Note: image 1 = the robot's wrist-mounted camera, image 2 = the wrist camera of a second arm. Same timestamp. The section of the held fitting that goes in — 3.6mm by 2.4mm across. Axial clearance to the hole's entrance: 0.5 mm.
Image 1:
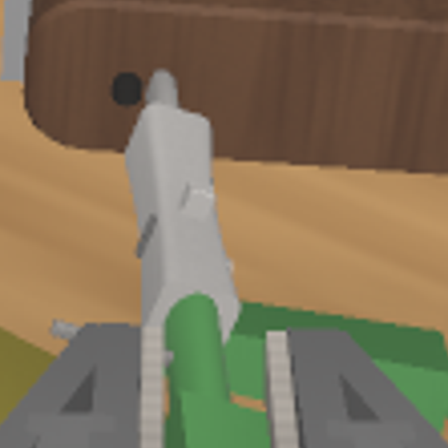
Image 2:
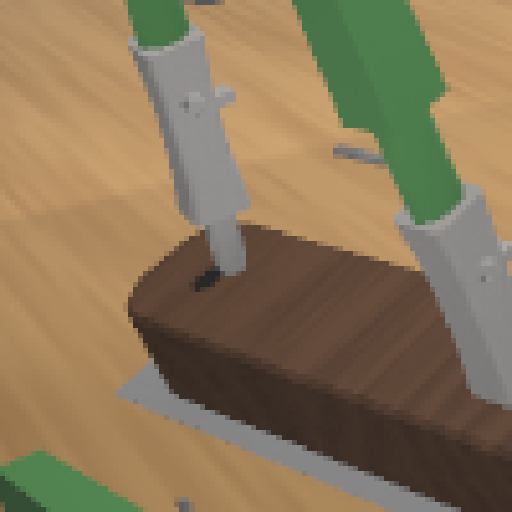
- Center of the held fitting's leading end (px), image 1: (159, 80)
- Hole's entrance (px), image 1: (127, 89)
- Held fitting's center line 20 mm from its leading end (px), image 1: (179, 240)
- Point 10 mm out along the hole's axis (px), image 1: (123, 175)
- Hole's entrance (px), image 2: (207, 278)
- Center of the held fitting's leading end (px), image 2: (234, 270)
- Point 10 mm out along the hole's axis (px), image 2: (170, 206)
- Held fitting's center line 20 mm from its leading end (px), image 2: (186, 111)
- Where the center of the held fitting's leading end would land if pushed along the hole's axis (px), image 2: (236, 274)
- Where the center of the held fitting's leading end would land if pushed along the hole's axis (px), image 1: (159, 76)
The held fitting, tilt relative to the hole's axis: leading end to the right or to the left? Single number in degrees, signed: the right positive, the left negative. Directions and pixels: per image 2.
-8.9
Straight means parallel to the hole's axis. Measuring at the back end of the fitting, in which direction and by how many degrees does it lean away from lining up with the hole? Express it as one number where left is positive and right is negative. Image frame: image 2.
-8.9°
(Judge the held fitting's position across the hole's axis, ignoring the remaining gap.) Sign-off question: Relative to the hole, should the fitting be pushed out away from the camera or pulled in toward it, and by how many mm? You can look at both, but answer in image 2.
Out away from the camera, 1.9 mm
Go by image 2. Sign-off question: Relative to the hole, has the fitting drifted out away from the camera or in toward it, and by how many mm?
In toward the camera, 1.9 mm
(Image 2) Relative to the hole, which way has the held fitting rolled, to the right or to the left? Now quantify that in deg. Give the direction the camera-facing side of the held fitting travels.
Hard to tell from this view: somewhere between 37.0° left and 7.0° left. A closer look or another angle would help.
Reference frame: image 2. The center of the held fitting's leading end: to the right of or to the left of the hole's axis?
Right
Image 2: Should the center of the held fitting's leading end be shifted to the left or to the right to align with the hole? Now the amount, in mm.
2.9 mm left
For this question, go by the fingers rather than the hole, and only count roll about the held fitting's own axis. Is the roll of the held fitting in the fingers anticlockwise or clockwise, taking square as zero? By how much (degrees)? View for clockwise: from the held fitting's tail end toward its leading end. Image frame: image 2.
Can't tell exactly from this view: probably between 24.0° clockwise and 6.0° anticlockwise. A closer look or another angle would help.
